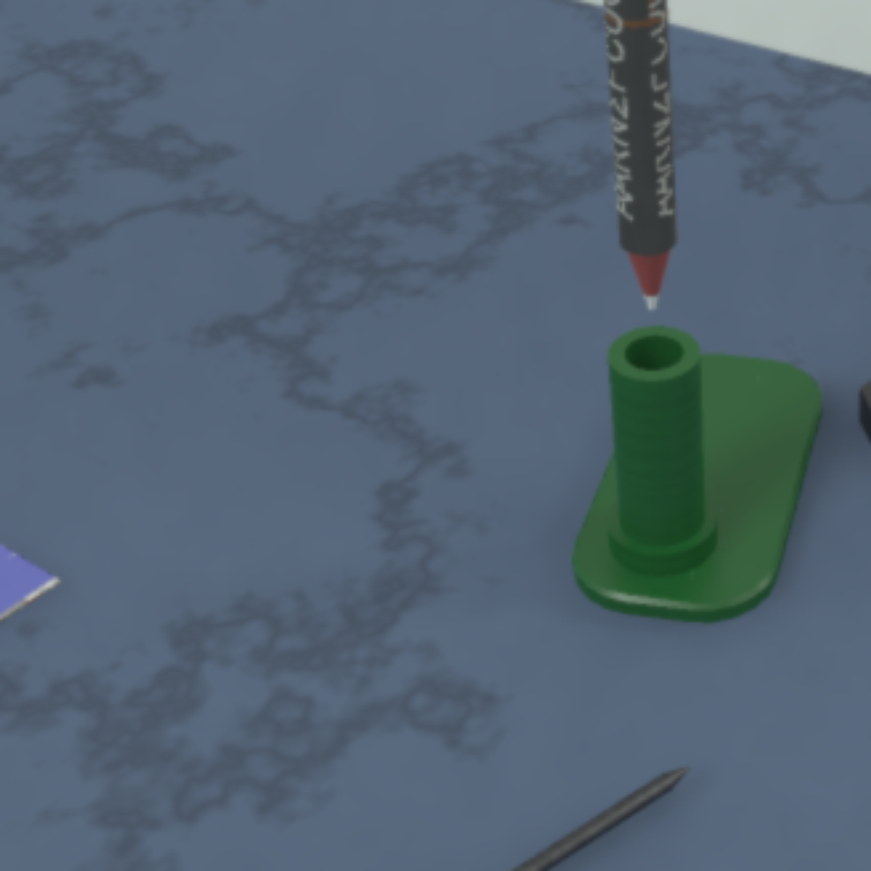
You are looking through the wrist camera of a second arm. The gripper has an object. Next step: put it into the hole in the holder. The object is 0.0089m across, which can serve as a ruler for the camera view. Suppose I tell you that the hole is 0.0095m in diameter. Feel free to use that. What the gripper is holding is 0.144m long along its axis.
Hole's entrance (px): (654, 352)
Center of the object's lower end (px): (652, 308)
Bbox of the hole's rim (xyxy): [624, 335, 683, 370]
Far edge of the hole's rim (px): (653, 335)
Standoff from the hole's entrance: 9 mm
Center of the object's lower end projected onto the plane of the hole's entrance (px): (654, 352)
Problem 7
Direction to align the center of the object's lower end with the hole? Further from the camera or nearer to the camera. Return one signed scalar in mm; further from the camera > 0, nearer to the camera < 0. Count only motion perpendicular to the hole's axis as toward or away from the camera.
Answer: 0
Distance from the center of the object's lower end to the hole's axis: 0 mm
